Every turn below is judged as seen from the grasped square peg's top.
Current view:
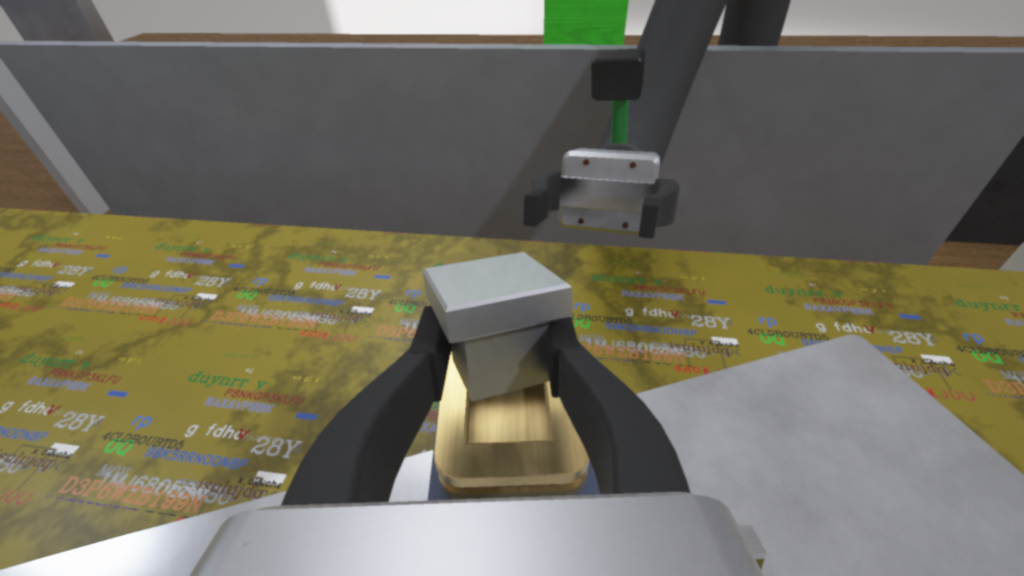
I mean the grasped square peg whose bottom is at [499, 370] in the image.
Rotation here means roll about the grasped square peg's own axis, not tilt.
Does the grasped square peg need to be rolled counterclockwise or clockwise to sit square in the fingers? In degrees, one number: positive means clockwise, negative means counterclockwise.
+19
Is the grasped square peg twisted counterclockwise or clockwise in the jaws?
counterclockwise
